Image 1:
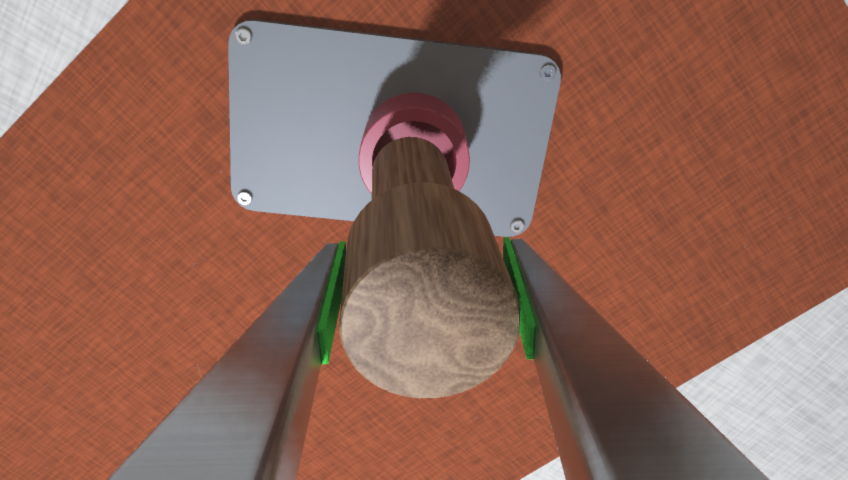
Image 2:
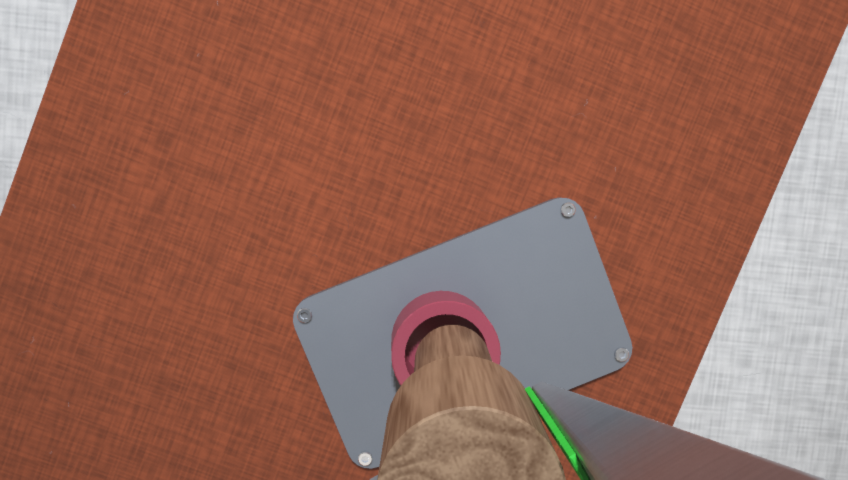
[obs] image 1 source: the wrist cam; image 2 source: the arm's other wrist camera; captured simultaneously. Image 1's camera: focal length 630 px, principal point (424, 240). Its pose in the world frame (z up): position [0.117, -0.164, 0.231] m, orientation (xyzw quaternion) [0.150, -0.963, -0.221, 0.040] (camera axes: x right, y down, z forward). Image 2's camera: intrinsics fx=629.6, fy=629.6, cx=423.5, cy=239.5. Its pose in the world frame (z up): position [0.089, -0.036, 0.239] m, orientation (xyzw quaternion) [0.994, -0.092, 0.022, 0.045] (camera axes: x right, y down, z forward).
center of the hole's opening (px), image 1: (414, 162)
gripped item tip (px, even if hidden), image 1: (410, 172)
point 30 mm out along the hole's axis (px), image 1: (413, 195)
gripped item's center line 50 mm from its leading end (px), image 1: (419, 240)
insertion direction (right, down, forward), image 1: [-0.01, -0.44, 0.90]
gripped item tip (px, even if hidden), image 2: (452, 360)
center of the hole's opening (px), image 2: (446, 355)
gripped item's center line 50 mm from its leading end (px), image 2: (460, 419)
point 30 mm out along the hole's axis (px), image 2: (455, 382)
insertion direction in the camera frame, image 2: [-0.05, -0.09, 0.99]
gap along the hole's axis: 9 mm
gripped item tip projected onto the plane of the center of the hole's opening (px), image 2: (449, 353)
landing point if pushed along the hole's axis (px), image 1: (410, 162)
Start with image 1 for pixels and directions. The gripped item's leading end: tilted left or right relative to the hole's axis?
left
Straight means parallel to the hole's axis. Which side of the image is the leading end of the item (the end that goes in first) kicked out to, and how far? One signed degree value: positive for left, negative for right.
3.3°
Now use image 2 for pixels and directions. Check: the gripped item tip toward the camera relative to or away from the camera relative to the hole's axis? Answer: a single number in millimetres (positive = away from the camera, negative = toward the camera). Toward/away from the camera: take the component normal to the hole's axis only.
0
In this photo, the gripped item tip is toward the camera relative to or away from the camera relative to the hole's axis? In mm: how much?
0 mm
